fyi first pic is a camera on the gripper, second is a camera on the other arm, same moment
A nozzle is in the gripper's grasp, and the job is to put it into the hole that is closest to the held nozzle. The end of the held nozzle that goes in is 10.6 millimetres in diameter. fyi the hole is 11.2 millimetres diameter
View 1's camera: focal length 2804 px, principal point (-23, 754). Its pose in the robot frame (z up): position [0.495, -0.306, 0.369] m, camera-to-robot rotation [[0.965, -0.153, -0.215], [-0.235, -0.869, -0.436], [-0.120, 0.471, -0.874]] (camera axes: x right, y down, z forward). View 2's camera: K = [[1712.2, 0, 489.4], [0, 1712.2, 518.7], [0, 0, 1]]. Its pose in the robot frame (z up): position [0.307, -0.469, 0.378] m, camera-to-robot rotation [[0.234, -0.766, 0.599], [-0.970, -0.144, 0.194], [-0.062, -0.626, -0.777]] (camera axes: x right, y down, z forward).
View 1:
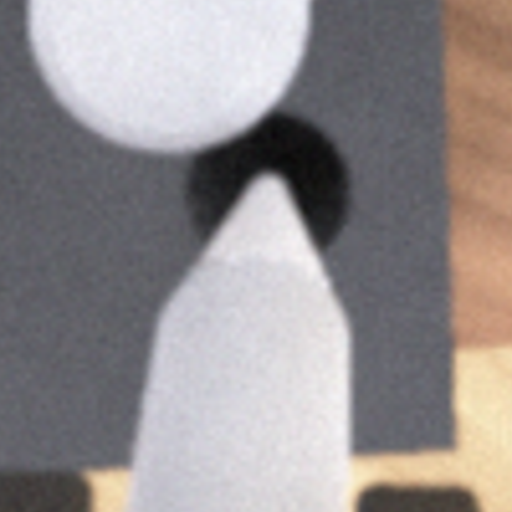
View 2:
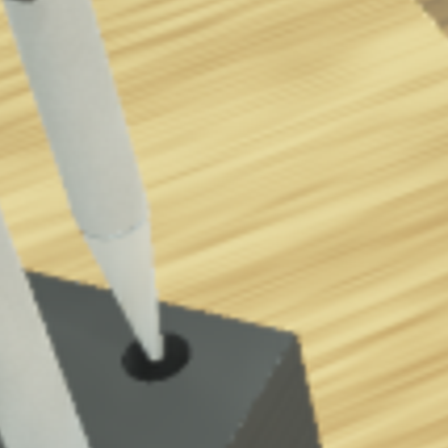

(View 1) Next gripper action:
It's lined up and straight, so slide it straight in.
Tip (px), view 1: (267, 191)
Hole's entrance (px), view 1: (267, 193)
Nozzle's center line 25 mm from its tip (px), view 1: (255, 316)
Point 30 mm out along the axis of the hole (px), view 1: (252, 347)
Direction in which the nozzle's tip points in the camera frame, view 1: [0.12, -0.47, 0.87]
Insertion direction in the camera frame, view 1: [0.12, -0.47, 0.87]
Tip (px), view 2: (155, 355)
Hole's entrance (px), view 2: (156, 356)
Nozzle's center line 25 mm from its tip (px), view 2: (119, 238)
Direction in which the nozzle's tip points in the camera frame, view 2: [0.06, 0.63, 0.78]
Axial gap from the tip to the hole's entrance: 0.2 mm
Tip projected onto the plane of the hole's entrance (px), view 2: (155, 356)
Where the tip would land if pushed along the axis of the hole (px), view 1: (267, 191)
